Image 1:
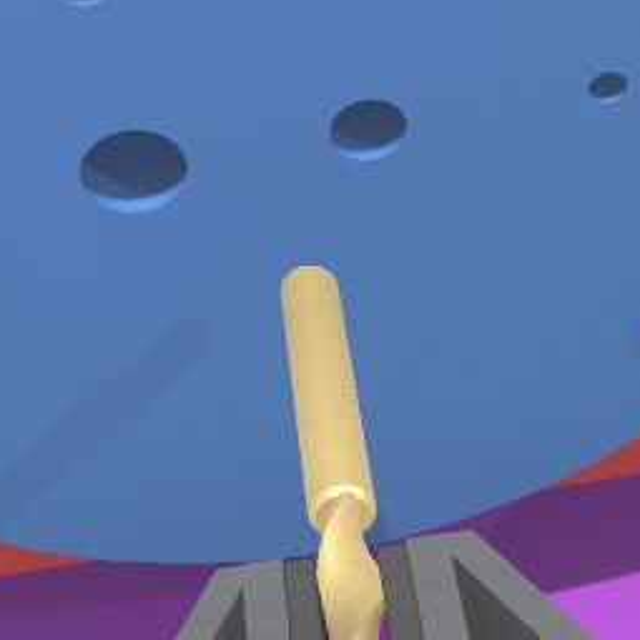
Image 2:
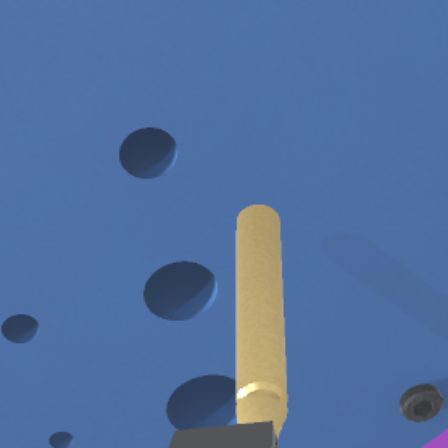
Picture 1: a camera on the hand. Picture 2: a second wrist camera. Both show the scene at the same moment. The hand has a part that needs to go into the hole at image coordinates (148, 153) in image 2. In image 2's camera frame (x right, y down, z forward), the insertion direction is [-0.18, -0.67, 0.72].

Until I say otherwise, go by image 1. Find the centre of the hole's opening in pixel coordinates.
(368, 130)

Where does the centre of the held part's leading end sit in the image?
(308, 286)

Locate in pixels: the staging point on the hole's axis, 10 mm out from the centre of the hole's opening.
(386, 212)

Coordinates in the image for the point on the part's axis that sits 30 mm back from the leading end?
(345, 536)

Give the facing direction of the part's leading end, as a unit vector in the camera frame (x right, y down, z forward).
[0.00, -0.44, 0.90]

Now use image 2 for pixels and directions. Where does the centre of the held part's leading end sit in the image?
(258, 219)

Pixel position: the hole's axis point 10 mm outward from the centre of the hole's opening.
(160, 205)

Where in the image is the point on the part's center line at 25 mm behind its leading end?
(261, 380)

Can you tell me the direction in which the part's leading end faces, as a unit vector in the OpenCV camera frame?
[0.00, -0.70, 0.72]

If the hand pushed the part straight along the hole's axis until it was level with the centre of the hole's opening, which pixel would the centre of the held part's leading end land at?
(247, 187)

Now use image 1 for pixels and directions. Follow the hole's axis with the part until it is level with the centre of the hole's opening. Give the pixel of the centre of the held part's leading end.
(300, 233)

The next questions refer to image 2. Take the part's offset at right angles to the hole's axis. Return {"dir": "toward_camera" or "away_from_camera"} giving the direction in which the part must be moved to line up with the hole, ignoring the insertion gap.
{"dir": "toward_camera"}

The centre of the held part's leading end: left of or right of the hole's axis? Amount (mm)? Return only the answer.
Right, 9.4 mm

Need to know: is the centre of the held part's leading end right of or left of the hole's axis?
Right

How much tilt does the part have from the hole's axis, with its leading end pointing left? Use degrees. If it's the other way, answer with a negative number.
-10

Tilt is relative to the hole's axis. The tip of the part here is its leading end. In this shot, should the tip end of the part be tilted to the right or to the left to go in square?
It should be tilted to the left.

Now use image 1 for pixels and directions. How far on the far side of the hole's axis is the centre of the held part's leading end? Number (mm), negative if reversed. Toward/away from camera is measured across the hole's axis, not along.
9.9

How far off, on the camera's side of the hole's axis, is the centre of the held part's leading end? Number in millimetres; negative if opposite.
-9.9

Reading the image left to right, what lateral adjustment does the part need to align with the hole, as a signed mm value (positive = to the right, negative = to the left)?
+7.1 mm

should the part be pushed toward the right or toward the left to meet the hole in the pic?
toward the right
